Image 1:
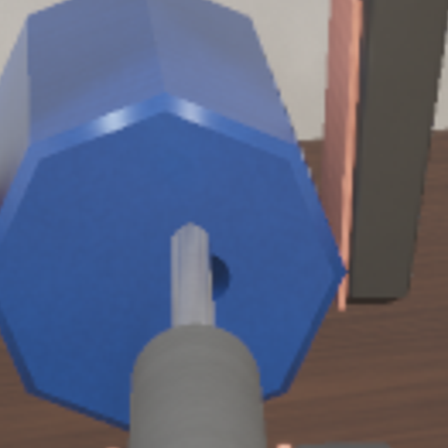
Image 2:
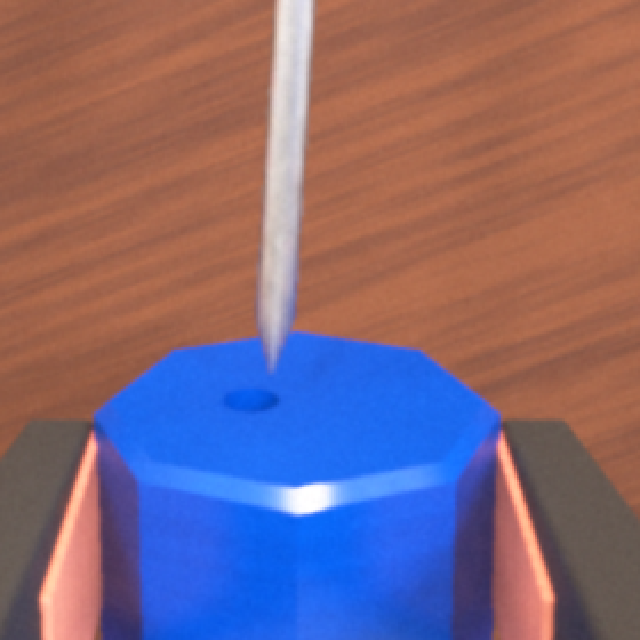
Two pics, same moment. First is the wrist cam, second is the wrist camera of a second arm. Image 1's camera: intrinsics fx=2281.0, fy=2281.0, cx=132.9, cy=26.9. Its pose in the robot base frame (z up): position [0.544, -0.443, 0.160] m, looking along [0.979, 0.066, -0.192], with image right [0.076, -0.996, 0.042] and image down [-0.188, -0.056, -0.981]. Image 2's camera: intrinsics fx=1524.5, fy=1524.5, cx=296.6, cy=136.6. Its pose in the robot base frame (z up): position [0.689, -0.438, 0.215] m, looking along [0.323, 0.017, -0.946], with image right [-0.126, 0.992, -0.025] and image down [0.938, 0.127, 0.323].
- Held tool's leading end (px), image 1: [190, 225]
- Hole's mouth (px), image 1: [203, 278]
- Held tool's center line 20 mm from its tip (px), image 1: [192, 300]
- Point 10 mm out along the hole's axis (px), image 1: [212, 319]
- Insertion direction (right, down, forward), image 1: [-0.05, -0.27, 0.96]
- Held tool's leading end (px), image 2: [271, 372]
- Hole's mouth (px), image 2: [251, 400]
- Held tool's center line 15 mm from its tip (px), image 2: [282, 202]
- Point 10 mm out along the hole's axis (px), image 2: [250, 293]
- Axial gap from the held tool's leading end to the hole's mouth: 6 mm
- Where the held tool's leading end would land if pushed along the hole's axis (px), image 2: [271, 437]
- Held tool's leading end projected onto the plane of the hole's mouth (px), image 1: [185, 203]

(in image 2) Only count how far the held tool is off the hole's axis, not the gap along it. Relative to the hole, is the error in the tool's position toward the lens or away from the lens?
Toward the lens

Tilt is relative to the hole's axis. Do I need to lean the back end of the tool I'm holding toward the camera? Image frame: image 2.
No.

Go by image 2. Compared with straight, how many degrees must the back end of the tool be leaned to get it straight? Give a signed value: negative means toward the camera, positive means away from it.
+2.5°

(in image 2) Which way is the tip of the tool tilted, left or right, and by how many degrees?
Left, 3.5 degrees

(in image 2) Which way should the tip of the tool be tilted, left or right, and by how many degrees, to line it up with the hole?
Right, 3.5 degrees
